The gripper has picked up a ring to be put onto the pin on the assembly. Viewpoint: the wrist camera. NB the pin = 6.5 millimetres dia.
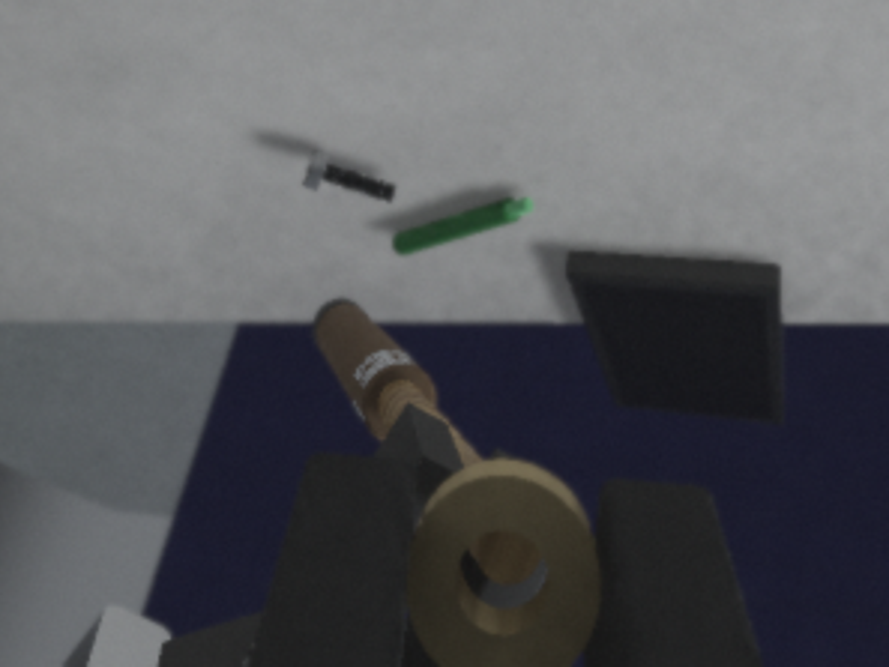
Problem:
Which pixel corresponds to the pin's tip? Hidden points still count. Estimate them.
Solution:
(510, 546)

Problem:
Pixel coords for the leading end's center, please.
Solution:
(504, 559)

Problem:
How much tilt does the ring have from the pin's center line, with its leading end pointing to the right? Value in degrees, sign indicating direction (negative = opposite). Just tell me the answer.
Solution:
+18

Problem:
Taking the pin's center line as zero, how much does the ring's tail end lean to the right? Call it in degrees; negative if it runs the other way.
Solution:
-18

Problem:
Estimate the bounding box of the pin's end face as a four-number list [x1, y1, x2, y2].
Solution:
[477, 508, 543, 585]

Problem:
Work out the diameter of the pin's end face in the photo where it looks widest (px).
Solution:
77 px

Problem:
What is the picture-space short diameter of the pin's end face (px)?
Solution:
65 px

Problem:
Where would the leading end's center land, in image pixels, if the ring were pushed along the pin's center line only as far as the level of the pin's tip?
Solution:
(494, 546)

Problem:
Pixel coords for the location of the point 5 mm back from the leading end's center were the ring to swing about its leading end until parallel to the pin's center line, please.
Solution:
(520, 581)

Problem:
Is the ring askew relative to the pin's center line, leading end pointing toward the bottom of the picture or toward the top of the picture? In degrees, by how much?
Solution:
down, 2°

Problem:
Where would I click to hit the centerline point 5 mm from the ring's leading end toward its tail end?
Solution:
(502, 580)

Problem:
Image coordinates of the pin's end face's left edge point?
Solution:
(477, 550)
